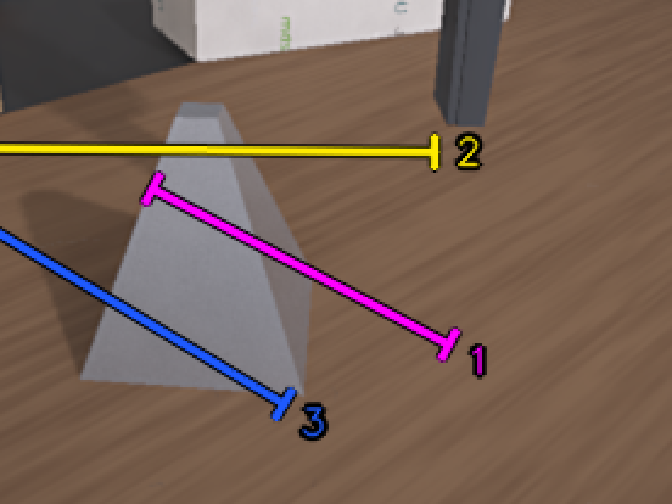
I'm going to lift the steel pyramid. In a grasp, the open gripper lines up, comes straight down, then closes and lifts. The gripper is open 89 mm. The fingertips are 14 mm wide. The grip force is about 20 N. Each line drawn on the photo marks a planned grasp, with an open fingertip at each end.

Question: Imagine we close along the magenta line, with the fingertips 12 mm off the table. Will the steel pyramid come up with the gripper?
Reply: No
